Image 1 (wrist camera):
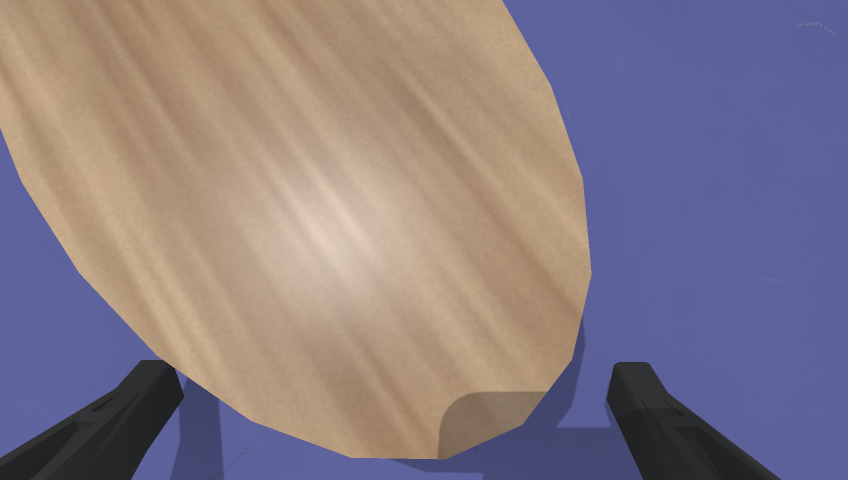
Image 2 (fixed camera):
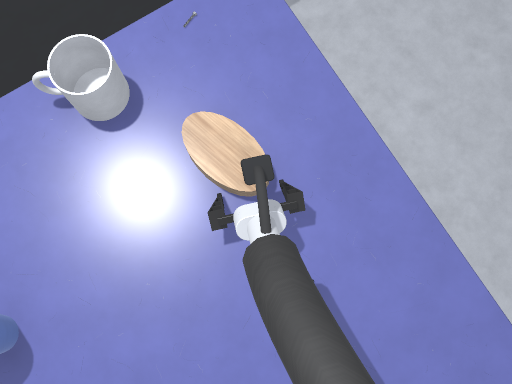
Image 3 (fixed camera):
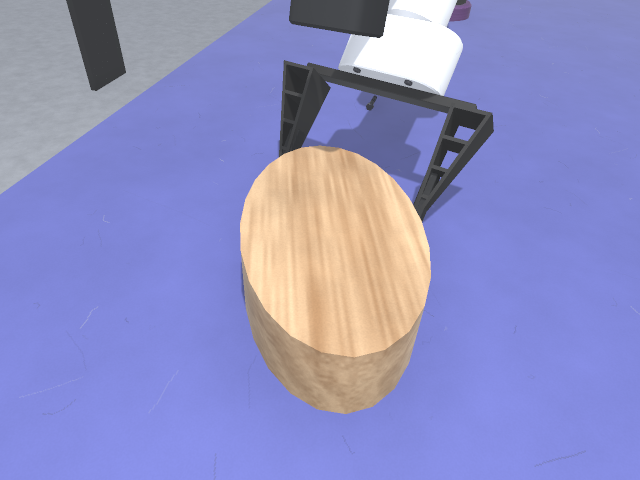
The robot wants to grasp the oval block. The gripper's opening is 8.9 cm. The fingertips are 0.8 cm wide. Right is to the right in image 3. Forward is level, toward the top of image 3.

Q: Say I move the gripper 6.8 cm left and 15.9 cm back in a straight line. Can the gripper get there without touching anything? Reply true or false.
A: false
